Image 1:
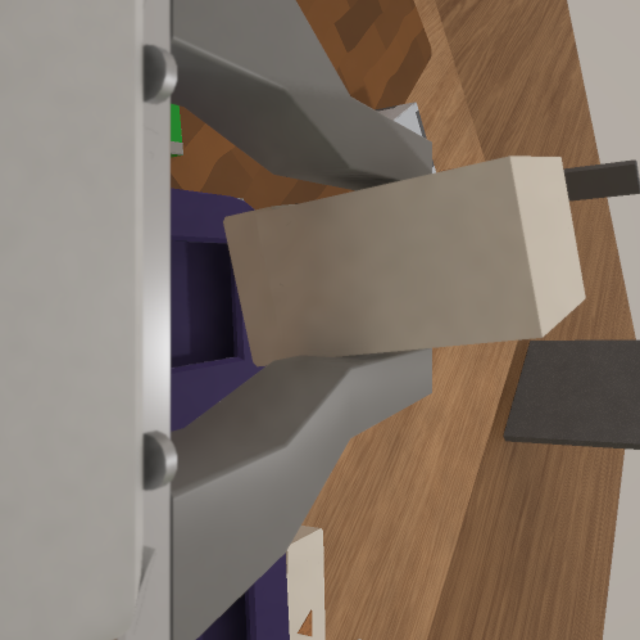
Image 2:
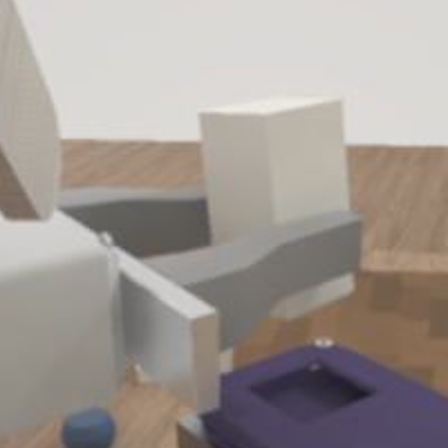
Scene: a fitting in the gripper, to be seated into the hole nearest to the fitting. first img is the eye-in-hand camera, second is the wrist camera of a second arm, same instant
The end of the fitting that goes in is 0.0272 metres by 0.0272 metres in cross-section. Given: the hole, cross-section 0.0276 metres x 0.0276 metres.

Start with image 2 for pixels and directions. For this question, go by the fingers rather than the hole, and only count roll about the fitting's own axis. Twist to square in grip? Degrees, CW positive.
+9°
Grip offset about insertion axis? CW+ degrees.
-9°
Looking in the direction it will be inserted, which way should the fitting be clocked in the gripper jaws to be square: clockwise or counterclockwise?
Clockwise
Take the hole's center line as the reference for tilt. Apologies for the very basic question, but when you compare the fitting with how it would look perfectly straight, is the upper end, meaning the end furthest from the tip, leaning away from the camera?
Yes
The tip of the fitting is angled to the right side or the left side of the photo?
It is angled to the right side.
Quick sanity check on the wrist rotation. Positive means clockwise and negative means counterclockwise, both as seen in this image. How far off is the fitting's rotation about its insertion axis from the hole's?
-8°
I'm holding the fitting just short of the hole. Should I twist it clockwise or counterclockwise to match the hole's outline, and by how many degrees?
Clockwise, 8 degrees.
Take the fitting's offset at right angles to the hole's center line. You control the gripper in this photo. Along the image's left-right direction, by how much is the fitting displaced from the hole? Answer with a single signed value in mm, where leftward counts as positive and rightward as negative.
+6 mm
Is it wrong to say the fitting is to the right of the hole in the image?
Yes
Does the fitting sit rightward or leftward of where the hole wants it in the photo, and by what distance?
Leftward, 6 mm
